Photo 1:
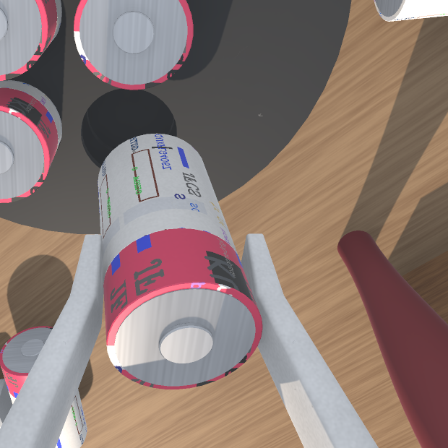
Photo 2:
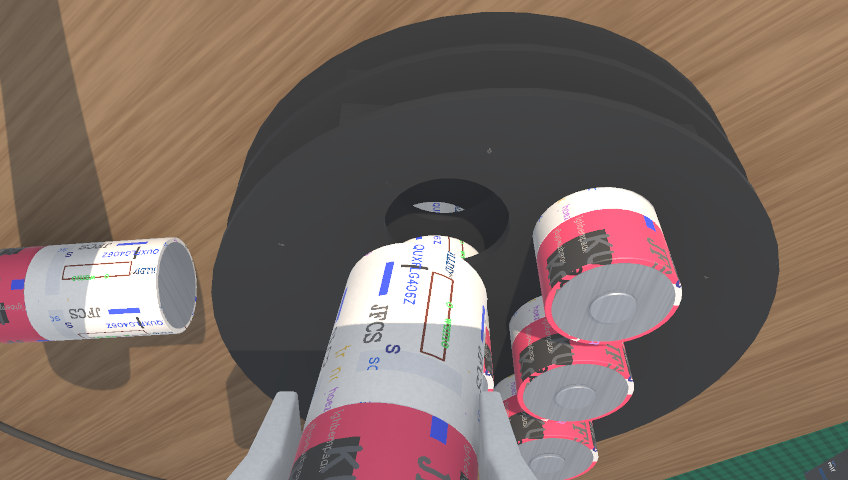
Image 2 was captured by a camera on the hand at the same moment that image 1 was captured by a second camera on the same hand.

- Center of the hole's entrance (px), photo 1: (129, 134)
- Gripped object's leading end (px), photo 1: (152, 180)
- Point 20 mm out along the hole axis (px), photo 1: (126, 158)
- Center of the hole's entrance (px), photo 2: (447, 226)
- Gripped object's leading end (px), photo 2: (416, 297)
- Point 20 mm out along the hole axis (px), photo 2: (449, 283)
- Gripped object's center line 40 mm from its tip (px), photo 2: (391, 441)
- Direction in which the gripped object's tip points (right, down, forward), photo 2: [0.11, -0.61, 0.78]
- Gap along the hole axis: 27.9 mm
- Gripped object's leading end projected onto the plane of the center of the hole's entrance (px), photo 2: (417, 215)
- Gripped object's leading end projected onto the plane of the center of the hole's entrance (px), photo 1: (151, 145)

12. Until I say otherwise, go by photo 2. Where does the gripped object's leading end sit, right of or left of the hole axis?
Left

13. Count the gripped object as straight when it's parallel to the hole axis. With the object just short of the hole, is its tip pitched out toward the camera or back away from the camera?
Back away from the camera

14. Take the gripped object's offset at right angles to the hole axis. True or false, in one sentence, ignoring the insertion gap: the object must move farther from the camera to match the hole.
True, it must move farther from the camera.

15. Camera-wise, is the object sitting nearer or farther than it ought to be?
nearer

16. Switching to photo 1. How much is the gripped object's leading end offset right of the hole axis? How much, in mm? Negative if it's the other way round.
8.1
